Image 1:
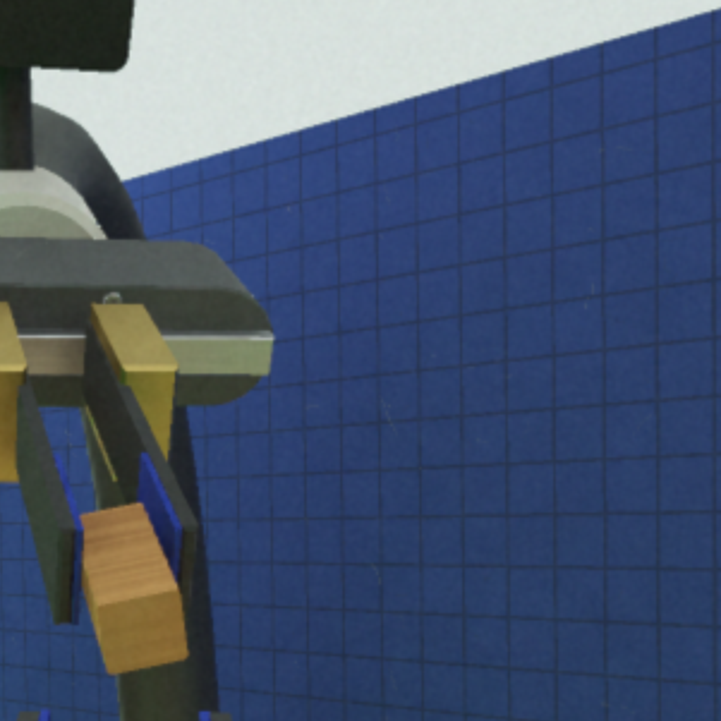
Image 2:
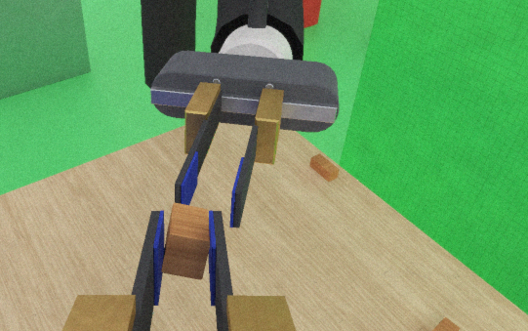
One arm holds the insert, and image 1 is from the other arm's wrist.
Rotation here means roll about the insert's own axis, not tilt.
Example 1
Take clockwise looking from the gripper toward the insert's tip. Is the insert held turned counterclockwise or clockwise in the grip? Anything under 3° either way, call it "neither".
clockwise
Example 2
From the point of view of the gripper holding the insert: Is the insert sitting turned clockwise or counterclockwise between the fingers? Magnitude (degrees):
clockwise, 11°
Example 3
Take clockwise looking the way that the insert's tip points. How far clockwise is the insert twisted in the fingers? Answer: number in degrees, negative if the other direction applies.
11
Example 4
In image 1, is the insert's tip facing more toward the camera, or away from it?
toward
